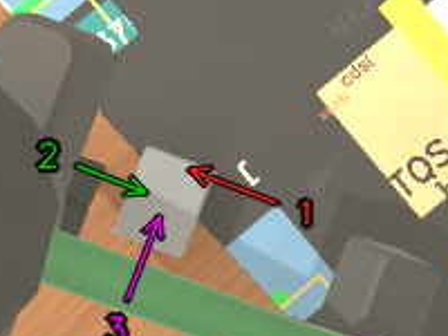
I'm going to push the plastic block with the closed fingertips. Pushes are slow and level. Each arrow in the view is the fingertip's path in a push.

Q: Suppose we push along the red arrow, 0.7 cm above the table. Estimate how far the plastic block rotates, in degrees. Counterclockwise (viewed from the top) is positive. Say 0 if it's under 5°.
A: 26
